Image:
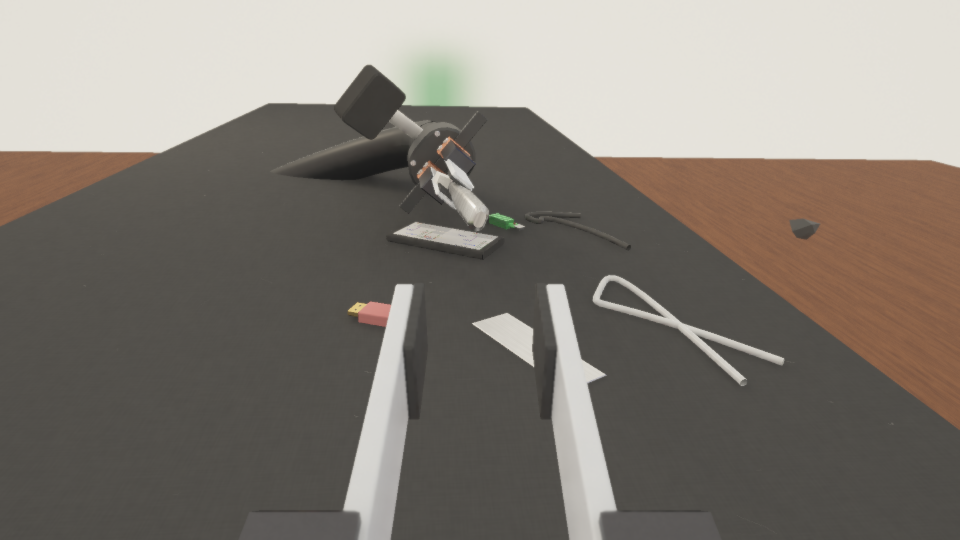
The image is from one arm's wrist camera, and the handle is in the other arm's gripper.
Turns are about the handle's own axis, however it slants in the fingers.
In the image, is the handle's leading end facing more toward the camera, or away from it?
toward

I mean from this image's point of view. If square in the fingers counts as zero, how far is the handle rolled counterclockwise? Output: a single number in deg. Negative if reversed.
17.5

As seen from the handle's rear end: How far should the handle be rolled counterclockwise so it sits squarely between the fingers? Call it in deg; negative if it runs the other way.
17.5

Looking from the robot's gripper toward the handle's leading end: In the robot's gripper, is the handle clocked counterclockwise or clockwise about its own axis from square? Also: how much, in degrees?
17.5° clockwise

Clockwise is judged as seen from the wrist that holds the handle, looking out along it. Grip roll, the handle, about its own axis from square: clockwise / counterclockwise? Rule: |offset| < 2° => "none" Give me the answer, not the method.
clockwise
